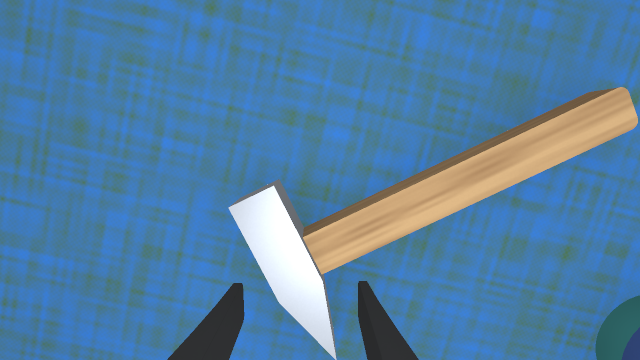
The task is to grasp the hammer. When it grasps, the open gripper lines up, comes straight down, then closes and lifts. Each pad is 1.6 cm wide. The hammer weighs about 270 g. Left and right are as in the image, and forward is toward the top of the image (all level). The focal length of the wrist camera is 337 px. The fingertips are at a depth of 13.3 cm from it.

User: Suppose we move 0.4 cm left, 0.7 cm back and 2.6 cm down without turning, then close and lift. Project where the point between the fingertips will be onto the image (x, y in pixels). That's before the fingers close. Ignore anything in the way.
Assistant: (296, 285)

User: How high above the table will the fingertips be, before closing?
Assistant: 1.1 cm

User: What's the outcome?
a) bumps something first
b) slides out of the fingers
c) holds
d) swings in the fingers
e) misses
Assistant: c

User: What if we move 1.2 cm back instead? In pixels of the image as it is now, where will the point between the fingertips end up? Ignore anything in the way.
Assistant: (301, 327)

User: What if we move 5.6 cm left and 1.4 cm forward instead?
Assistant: (156, 265)

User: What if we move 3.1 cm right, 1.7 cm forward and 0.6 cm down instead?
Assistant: (378, 253)

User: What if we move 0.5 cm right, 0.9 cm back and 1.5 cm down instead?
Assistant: (313, 302)

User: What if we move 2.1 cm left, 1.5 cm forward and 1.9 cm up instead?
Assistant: (235, 284)

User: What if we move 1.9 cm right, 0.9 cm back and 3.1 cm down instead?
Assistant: (342, 287)
